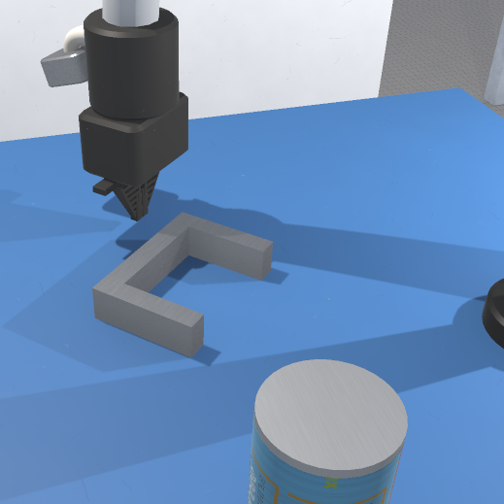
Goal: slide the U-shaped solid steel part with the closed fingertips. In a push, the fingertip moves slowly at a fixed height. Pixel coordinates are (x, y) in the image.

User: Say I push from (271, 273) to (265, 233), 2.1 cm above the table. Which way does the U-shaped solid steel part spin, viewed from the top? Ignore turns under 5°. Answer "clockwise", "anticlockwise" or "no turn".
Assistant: anticlockwise
